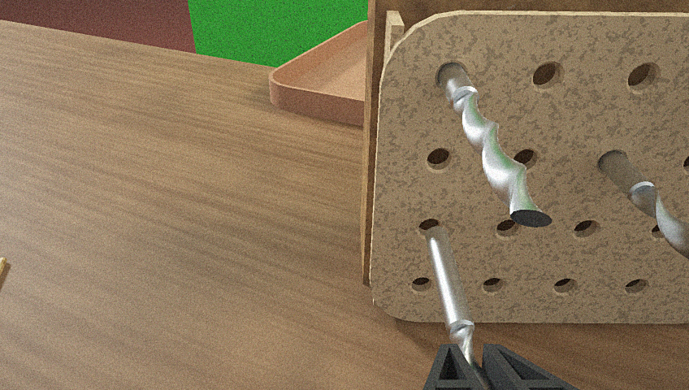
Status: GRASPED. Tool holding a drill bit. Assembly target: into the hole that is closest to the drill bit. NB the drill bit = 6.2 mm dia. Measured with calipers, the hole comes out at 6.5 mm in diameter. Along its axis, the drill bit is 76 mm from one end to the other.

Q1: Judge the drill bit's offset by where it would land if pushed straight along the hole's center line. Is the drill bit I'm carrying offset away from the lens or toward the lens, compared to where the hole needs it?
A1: It's offset toward the lens.
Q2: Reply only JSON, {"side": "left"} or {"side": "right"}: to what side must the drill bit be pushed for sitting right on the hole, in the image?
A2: {"side": "left"}
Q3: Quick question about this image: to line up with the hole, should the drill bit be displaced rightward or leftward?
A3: It should be displaced leftward.
